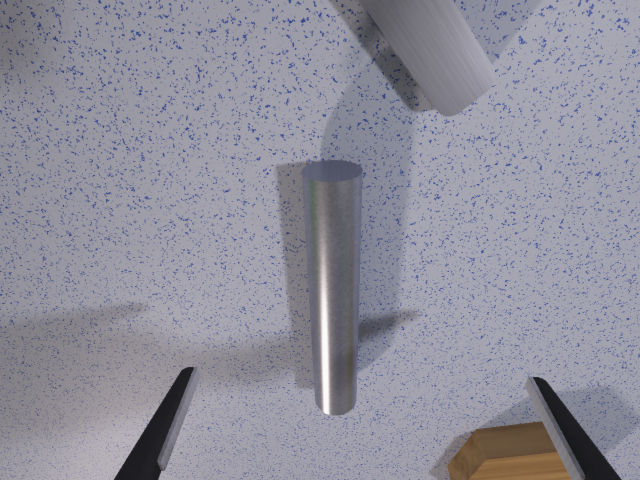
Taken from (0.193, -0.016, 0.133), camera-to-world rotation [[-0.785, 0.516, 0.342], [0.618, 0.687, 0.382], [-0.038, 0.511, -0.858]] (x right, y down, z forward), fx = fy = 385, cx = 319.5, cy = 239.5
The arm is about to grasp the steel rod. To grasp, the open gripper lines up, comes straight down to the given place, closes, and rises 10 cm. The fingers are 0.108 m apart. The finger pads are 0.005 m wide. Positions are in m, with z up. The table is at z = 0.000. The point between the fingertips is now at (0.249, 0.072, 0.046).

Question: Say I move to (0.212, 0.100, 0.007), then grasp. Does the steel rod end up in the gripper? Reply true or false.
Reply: false

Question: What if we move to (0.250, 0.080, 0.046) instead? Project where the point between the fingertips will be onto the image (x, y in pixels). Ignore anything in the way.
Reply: (371, 391)

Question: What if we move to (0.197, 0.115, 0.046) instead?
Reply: (565, 386)

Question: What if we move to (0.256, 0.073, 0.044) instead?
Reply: (345, 381)

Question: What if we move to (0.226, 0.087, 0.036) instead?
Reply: (437, 350)

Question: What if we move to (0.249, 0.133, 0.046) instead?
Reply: (450, 461)

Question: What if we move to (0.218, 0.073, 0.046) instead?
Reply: (447, 338)
